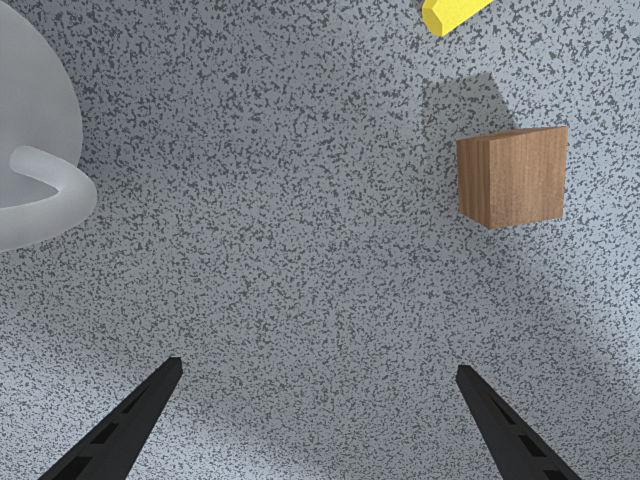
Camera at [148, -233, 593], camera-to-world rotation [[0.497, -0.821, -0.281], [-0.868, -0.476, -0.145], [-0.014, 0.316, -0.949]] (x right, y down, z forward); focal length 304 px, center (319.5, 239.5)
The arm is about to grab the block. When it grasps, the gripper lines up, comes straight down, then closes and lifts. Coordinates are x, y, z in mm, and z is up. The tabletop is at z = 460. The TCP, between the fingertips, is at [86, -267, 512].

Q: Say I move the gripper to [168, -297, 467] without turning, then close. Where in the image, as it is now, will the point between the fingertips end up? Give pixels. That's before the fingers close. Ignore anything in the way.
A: [484, 177]

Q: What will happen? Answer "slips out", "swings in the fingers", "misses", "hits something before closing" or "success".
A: success

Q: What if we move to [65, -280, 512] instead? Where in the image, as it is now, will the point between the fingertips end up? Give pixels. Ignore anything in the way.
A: [320, 426]

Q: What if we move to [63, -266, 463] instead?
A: [296, 328]
